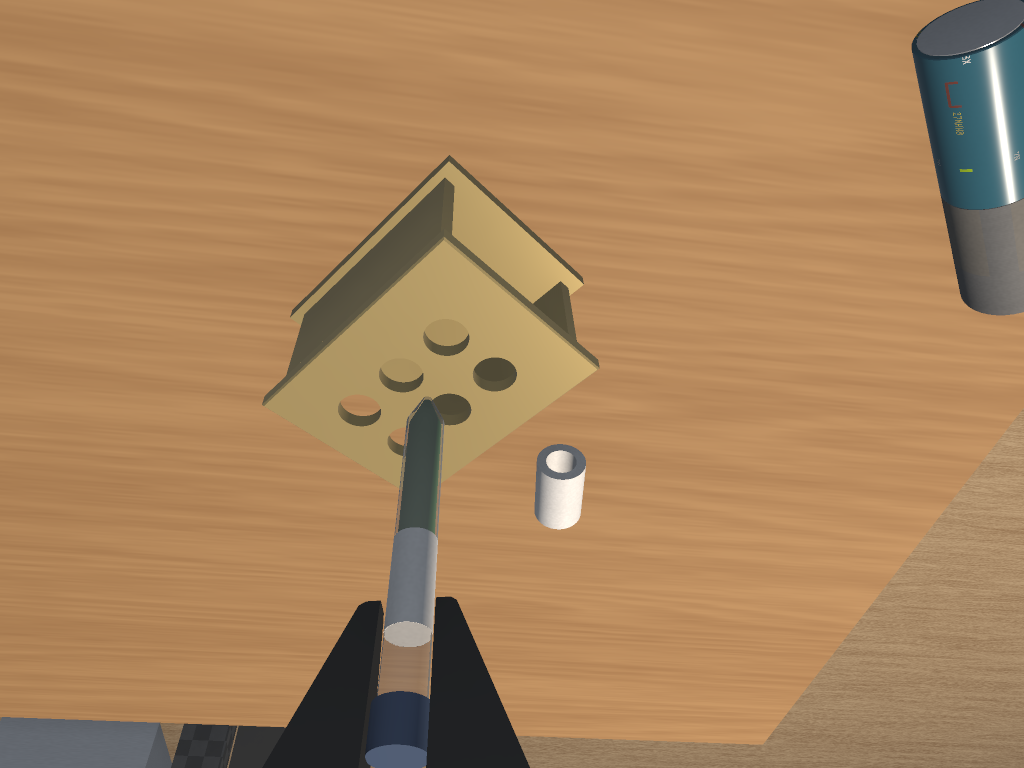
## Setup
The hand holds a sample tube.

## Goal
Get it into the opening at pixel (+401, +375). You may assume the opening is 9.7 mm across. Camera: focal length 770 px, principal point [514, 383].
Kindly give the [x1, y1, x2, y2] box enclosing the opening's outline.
[378, 358, 423, 392]
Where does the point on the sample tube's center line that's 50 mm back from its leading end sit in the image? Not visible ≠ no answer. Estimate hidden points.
[411, 598]
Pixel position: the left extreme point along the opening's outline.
[378, 373]
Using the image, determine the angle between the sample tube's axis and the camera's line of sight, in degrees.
44 deg
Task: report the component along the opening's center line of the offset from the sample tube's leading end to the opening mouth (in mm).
2.6 mm
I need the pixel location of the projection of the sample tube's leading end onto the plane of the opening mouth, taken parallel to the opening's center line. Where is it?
[428, 391]
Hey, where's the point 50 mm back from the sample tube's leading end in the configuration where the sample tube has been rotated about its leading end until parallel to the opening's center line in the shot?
[412, 593]
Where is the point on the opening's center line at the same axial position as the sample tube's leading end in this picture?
[400, 383]
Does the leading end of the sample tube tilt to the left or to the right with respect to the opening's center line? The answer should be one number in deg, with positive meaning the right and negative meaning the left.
0
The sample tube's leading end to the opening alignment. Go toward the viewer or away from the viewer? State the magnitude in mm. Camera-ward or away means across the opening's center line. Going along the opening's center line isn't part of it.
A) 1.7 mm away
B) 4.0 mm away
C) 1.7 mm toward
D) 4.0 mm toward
D
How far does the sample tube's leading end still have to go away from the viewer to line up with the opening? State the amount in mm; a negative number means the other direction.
-4.0
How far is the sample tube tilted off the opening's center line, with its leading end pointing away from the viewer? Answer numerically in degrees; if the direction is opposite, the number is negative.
-2
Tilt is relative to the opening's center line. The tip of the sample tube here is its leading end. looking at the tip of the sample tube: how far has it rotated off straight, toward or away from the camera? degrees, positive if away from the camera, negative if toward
-2°
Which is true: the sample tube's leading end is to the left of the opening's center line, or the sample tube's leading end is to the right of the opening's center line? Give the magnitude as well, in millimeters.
right, 6.2 mm
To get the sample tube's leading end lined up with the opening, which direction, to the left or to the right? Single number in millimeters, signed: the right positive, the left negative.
-6.2
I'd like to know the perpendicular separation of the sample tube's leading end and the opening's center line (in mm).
7.4 mm
